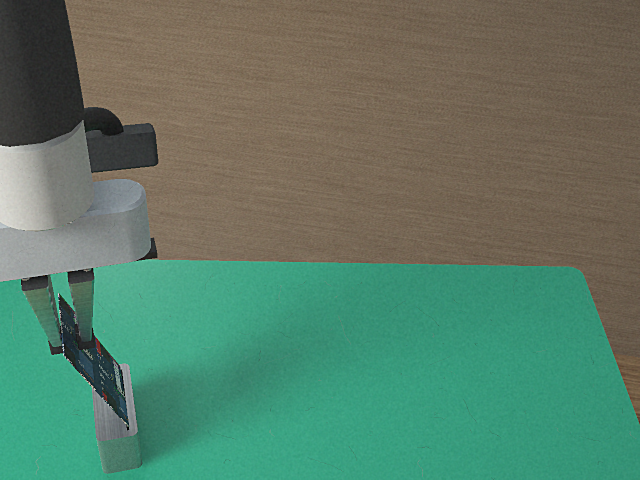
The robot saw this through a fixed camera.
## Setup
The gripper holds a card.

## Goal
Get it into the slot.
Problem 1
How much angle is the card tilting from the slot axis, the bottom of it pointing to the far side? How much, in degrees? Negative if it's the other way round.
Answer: 0.5
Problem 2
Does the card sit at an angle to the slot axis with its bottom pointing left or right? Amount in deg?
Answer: 20.9° right
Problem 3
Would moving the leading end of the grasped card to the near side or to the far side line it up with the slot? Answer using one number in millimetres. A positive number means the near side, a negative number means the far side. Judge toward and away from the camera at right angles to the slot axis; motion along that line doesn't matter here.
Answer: -5.3
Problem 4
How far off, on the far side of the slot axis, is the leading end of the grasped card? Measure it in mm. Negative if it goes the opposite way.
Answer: -5.3
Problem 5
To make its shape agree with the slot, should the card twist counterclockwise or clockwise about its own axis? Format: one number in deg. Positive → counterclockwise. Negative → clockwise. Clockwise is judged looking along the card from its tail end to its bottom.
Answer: -1.2
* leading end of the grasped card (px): (124, 395)
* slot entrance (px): (124, 398)
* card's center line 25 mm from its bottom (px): (107, 376)
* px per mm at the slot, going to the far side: 1.1
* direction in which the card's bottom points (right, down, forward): [0.30, 0.65, 0.70]
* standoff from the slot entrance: 9.6 mm
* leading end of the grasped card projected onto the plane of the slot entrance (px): (125, 404)
